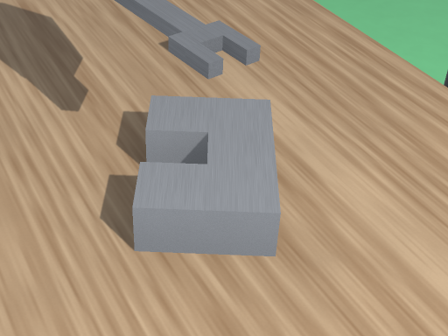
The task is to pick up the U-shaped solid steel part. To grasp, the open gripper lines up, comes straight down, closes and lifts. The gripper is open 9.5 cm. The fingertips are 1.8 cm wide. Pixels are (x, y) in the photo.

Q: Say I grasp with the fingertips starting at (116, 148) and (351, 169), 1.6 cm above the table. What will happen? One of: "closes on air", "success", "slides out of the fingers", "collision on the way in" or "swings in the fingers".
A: success
